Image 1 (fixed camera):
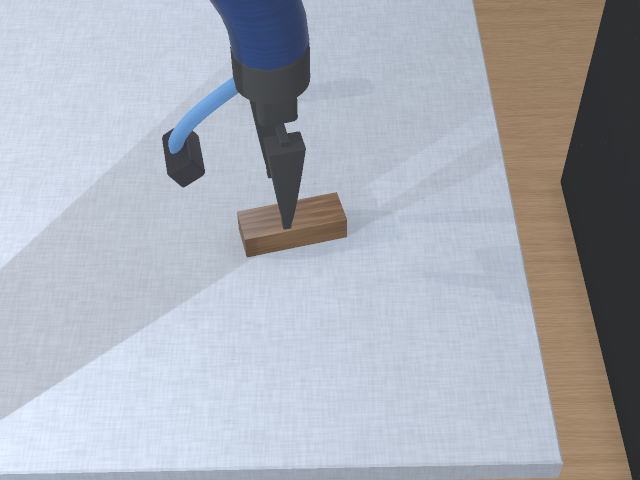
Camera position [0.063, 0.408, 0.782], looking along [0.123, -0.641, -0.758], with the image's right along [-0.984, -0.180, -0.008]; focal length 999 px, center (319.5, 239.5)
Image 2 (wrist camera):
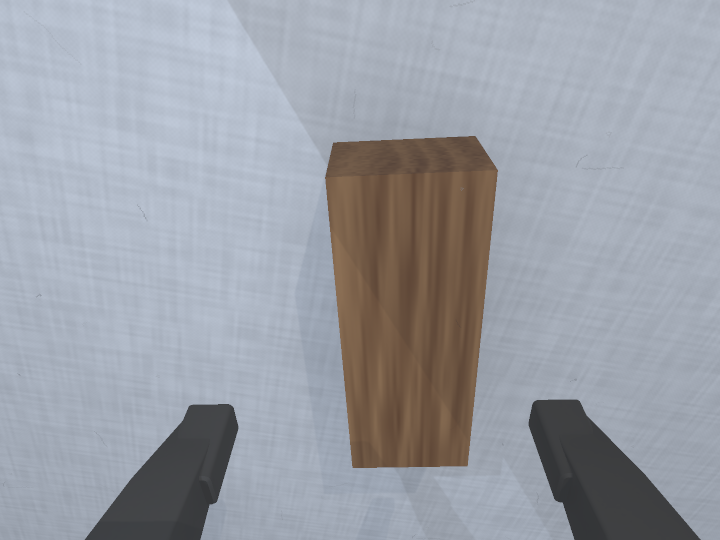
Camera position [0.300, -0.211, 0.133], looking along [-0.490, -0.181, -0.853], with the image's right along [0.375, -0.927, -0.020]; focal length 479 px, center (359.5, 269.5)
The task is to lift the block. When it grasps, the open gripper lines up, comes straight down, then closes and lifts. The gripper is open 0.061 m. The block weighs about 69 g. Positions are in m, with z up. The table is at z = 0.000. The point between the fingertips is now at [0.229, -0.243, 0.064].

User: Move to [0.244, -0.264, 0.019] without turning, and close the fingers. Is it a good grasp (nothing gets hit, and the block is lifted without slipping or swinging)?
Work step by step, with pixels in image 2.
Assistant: Open fingertips: [359, 281] and [577, 276]
Their height above the table: 0.019 m
Way in: a finger hits the block at [355, 308].
Answer: No
